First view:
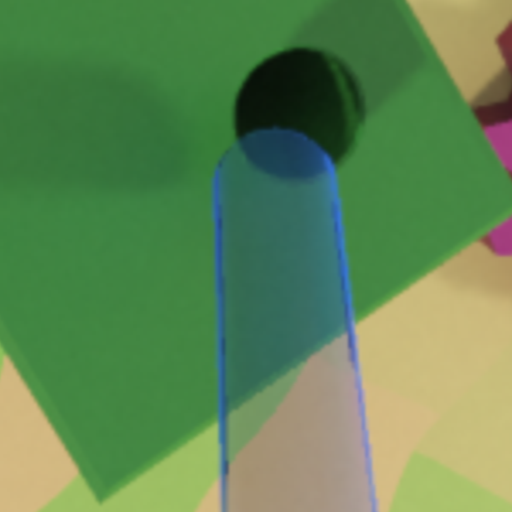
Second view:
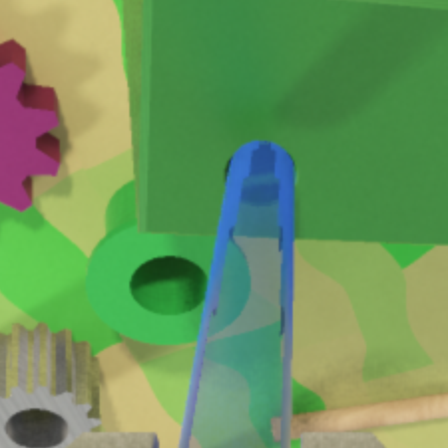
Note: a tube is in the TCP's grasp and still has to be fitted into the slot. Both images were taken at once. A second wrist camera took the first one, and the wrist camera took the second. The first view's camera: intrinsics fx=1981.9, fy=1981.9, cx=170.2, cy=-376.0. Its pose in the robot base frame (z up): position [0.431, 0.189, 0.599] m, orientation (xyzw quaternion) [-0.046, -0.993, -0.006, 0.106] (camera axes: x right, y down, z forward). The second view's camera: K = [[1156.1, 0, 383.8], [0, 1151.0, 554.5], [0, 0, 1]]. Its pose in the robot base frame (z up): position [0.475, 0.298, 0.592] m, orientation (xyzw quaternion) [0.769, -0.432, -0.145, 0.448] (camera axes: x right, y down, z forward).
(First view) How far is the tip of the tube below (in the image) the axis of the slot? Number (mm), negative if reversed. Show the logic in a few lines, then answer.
Tip at [274, 176], slot at [298, 114]
Gap along the axis ≈ 5.3 mm
Pushed straight in, it lands at [256, 157]
Its miss has a component of 40.1 px toward the bottom of the picture
Scale that way ≈ 13.0 px/mm
Offset = 40.1 / 13.0 = 3.1 mm
Answer: 3.1
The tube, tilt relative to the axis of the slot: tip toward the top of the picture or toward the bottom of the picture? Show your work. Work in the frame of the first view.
Tip at [274, 176]
30 mm back along its center line: [295, 467]
If it were straight, that would be at [406, 316]
The difference has a component of 156.8 px toward the bottom of the picture
At about 16.8 px/mm, that's 156.8 / 16.8 = 9.3 mm
Its rear end leans asin(9.3 / 30) = 18° that way, so its tip points toward the top of the picture
Answer: Up
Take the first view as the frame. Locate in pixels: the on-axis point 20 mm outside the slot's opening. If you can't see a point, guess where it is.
[380, 187]
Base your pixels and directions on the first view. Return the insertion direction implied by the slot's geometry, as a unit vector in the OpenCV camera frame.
[-0.21, 0.00, 0.98]
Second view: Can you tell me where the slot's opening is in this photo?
[261, 175]
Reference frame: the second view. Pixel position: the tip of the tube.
[262, 172]
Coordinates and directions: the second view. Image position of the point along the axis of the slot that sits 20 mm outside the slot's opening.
[277, 269]
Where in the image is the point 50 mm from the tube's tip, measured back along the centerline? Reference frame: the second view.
[248, 314]
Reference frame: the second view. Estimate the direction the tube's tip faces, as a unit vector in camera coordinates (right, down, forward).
[-0.06, -0.56, 0.82]
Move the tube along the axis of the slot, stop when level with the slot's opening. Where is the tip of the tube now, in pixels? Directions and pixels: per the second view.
[258, 148]
